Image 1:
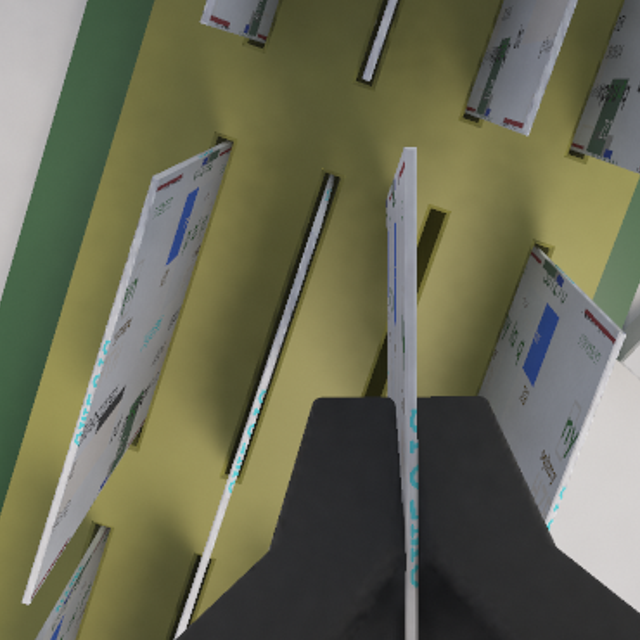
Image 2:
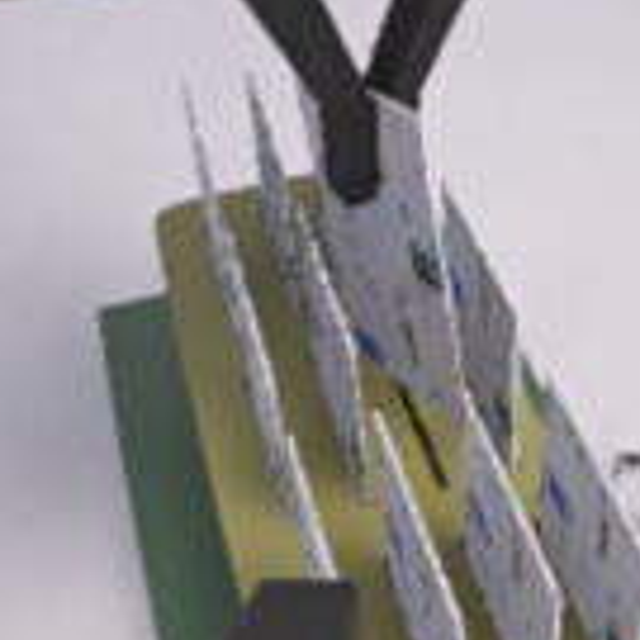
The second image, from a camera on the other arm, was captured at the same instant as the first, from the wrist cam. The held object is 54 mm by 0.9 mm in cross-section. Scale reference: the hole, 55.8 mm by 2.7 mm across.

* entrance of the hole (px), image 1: (384, 364)
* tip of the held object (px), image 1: (390, 362)
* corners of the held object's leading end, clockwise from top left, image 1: (386, 206), (392, 206), (393, 518), (387, 518)
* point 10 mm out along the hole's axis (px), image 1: (385, 382)
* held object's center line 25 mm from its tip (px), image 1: (393, 385)
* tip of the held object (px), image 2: (407, 386)
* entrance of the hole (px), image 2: (411, 408)
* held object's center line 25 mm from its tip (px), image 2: (392, 307)
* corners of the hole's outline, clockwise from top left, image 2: (376, 339), (386, 336), (449, 486), (438, 489)
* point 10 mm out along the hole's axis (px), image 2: (409, 382)
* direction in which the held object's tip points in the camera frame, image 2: [0.11, 0.79, 0.61]
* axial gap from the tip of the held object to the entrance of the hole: 6.1 mm
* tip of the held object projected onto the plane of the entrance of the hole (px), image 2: (408, 402)
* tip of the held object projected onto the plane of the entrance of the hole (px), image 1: (389, 351)
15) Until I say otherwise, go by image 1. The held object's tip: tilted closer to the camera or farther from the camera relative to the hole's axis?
farther
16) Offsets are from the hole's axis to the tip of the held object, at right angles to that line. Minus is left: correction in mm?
-0.9 mm
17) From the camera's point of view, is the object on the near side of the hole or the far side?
The near side.
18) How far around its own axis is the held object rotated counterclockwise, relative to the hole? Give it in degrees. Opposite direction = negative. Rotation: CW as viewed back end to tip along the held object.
18.9
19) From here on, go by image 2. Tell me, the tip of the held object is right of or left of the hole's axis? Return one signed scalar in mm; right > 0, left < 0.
-0.6
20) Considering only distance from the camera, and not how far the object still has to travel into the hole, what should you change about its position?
Move it closer to the camera
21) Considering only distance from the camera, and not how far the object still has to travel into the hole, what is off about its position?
It is too far from the camera
